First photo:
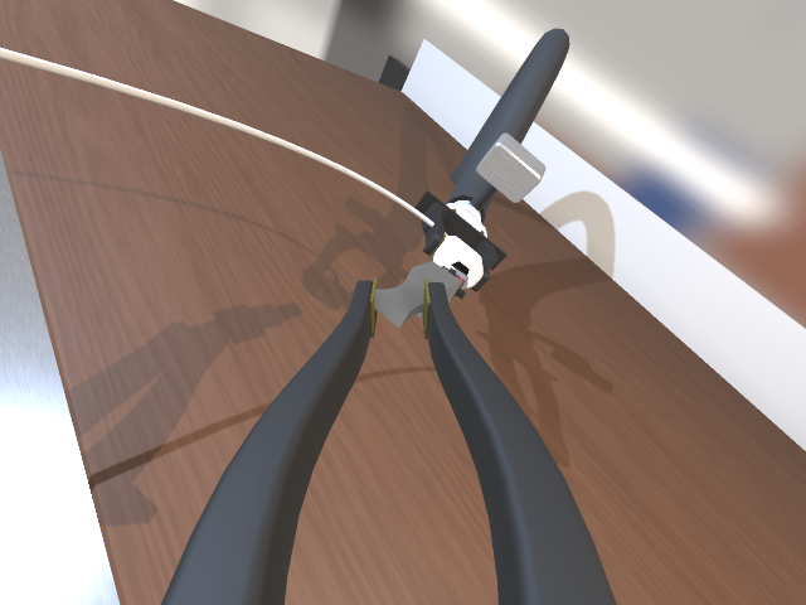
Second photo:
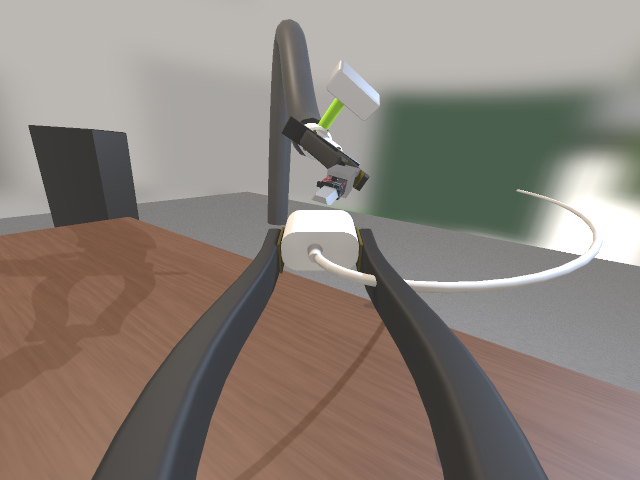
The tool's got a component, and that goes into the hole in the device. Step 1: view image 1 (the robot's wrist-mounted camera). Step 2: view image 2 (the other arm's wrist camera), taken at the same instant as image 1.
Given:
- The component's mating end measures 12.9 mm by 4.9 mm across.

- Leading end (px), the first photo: [461, 276]
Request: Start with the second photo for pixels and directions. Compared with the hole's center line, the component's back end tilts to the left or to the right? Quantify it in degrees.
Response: Right, 20 degrees
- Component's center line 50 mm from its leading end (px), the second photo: [342, 179]
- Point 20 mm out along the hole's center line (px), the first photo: [460, 279]
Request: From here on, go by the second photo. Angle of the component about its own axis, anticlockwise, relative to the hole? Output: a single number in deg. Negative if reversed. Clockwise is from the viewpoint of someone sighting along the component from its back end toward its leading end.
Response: 10
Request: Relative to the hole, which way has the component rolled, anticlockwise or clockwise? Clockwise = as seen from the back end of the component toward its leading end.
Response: Anticlockwise
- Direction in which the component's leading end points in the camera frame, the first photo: [0.46, -0.21, 0.86]
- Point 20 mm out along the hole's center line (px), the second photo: [316, 209]
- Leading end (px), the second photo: [320, 199]
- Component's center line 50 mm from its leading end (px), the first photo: [424, 292]
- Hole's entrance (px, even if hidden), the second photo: [315, 225]
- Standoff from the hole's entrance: 26.6 mm
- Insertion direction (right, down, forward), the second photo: [0.00, 0.50, -0.87]
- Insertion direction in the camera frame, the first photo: [0.19, -0.41, 0.89]
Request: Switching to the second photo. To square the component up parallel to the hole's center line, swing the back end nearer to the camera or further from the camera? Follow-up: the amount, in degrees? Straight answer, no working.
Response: Nearer, 1 degree
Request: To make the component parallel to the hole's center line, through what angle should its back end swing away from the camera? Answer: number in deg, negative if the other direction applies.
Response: -1
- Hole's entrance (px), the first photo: [461, 268]
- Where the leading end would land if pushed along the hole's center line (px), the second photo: [320, 218]
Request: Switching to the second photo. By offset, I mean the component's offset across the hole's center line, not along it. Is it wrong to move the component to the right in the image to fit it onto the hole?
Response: Yes
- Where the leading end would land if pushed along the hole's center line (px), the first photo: [462, 261]
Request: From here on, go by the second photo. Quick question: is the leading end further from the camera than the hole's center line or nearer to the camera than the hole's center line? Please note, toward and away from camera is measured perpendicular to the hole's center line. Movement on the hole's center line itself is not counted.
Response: Nearer
